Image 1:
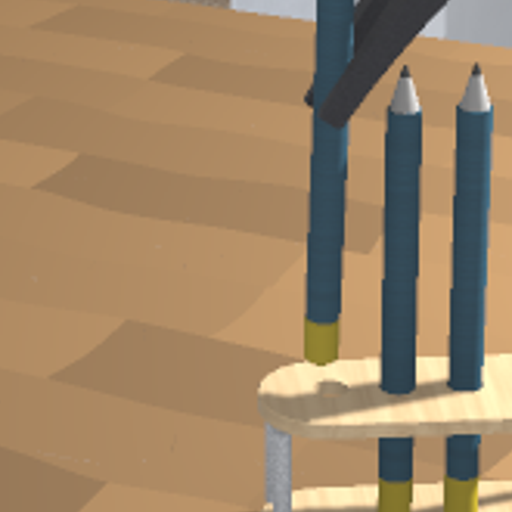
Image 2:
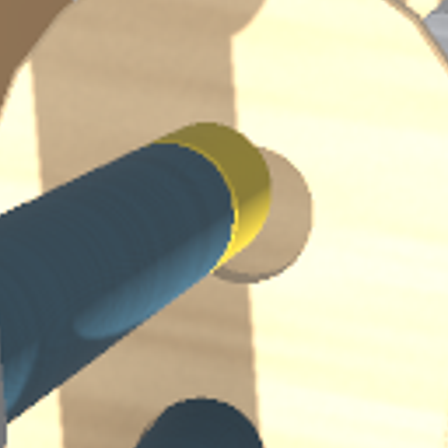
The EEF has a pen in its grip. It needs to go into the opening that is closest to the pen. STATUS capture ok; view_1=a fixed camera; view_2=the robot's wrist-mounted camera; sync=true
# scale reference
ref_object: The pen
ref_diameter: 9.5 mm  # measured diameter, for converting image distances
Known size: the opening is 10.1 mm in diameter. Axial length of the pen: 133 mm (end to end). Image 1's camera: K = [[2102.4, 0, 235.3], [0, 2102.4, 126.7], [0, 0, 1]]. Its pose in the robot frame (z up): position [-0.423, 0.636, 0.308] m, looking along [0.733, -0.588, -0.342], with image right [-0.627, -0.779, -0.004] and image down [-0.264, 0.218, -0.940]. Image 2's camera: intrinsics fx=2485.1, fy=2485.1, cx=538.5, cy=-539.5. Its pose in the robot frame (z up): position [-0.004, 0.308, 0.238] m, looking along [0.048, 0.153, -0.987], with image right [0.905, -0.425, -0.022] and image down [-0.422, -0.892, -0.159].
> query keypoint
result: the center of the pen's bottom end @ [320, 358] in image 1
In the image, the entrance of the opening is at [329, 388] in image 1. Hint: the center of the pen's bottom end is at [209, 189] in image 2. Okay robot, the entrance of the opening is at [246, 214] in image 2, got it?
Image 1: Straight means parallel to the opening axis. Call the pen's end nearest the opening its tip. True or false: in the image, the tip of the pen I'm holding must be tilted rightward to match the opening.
True

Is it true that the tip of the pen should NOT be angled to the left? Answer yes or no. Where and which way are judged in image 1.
yes

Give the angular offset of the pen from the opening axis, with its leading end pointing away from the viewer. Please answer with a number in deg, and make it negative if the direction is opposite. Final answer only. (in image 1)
4

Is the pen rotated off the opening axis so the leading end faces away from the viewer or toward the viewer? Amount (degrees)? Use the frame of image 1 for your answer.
away, 4 deg

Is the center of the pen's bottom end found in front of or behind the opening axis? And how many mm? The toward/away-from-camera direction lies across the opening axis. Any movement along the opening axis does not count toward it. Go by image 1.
in front, 2.2 mm

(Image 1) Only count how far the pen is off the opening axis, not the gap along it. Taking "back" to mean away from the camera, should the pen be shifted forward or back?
back

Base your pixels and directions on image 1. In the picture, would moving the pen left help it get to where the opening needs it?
No
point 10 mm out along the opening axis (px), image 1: [330, 355]
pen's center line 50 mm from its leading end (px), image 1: [327, 191]
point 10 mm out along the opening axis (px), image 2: [227, 233]
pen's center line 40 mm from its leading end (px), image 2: [46, 287]
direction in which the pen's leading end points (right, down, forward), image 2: [0.10, 0.15, 0.98]
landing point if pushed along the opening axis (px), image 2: [229, 171]
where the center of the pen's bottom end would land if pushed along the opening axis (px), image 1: [320, 392]
